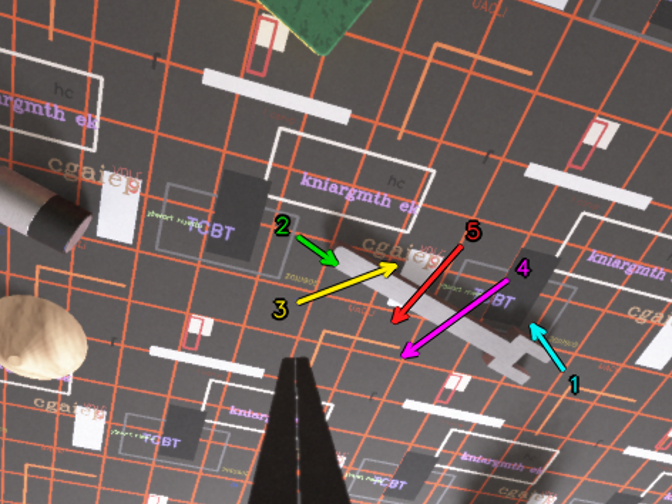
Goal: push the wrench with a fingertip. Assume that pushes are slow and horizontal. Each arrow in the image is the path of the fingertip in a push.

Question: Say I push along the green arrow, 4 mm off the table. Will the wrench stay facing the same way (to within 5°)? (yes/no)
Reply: yes
